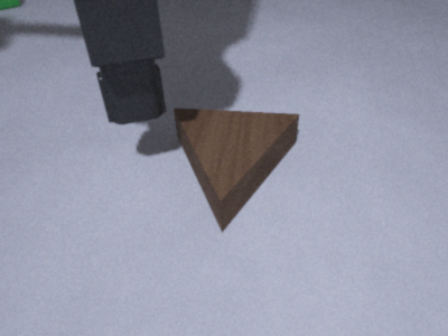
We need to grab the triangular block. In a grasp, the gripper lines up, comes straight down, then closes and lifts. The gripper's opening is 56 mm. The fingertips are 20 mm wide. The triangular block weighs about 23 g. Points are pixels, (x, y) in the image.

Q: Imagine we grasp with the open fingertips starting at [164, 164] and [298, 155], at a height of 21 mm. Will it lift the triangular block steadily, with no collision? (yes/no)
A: no
